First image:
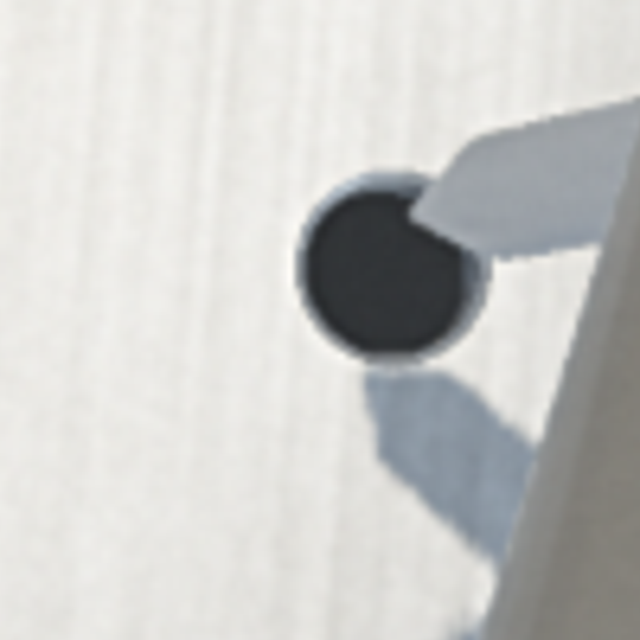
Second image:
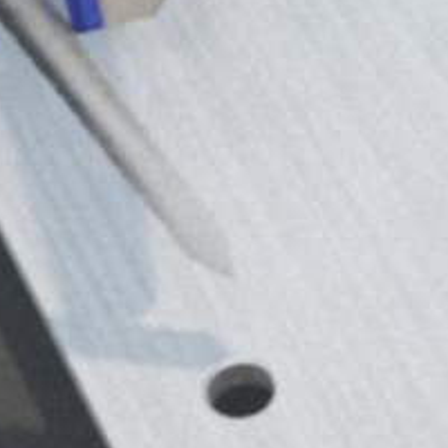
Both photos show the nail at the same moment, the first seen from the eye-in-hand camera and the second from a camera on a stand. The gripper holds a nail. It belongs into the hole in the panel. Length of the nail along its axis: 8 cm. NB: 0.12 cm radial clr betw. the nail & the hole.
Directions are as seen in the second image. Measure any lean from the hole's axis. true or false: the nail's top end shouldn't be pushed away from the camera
false
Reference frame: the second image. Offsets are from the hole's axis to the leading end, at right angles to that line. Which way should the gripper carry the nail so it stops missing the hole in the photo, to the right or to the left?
It should carry it to the left.
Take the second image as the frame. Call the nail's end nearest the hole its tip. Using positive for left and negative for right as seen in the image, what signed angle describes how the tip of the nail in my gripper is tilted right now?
-16°
